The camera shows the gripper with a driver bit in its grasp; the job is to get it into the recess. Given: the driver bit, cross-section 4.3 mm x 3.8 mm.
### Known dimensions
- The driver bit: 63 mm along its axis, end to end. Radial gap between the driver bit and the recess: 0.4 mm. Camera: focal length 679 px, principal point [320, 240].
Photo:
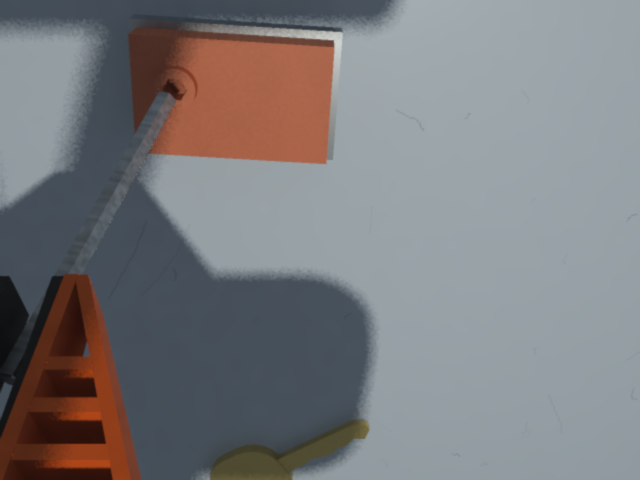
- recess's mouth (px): [174, 89]
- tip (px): [166, 98]
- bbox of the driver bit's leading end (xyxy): [157, 90, 176, 106]
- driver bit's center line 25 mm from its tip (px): [116, 189]
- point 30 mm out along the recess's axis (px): [141, 135]
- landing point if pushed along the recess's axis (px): [173, 89]
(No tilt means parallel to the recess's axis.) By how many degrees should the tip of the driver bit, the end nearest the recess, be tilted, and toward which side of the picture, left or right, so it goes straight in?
14° to the left
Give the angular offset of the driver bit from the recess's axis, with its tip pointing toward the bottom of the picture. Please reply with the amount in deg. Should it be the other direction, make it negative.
-25
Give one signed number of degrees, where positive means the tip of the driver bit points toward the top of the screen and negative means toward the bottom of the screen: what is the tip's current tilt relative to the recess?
25
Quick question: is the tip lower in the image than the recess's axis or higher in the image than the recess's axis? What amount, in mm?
0 mm
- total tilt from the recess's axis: 29 deg
